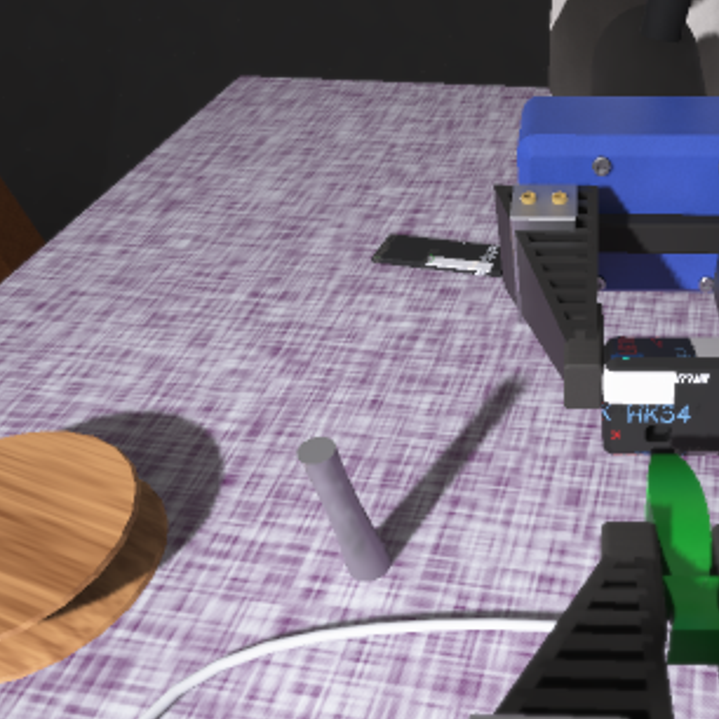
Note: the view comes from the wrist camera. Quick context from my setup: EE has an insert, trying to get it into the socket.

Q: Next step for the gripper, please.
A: It's lined up and straight, so slide it straight in.
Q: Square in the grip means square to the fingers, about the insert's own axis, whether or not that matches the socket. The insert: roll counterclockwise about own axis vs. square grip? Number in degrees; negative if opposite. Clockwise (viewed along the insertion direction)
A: 0
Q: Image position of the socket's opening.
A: (658, 434)
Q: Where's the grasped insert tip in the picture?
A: (662, 455)
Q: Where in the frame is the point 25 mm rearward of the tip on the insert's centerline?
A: (674, 516)
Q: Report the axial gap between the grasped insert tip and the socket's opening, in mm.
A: 10.5
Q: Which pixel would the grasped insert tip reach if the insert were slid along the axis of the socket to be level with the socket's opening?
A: (658, 434)
